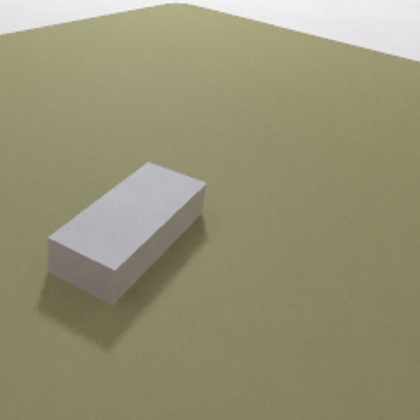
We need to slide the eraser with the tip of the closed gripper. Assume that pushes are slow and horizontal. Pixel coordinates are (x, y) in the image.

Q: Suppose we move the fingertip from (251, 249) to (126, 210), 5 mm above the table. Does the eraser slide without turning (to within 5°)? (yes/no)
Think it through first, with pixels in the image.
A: In the image, it goes mostly left.
The center of mass is at (132, 224).
The push's line passes above the center of mass.
Pushing left, above the center of mass, turns it counterclockwise.
Answer: no
